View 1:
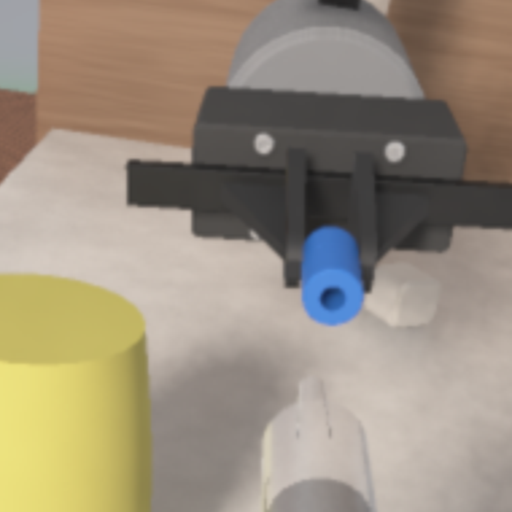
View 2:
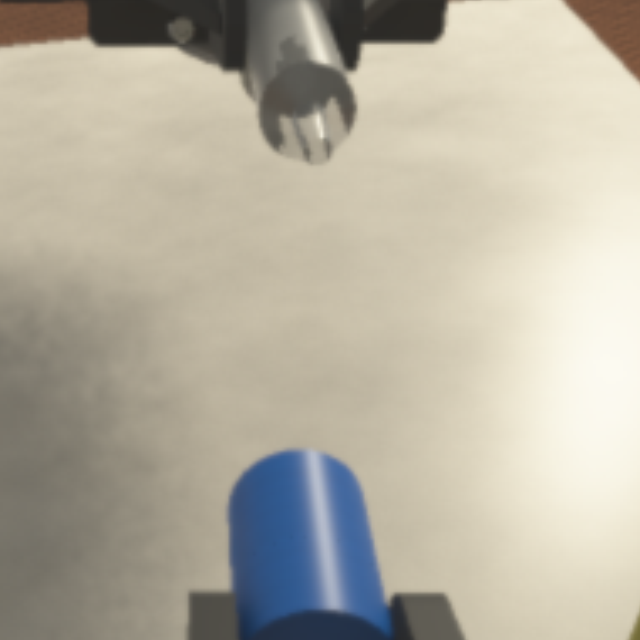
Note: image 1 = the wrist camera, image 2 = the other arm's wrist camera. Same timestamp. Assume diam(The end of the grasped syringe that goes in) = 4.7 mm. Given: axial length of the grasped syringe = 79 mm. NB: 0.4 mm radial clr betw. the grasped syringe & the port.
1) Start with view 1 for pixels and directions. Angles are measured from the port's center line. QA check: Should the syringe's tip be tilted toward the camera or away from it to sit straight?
The tip should be tilted 2° toward the camera.
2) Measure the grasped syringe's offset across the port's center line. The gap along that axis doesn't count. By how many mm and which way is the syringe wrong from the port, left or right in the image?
4.3 mm left
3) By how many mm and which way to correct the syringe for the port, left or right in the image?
4.3 mm right
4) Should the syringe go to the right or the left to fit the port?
It should go to the right.
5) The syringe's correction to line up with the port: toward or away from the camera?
Away
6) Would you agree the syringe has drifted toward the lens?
Yes
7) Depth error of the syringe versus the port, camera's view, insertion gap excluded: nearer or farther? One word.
nearer
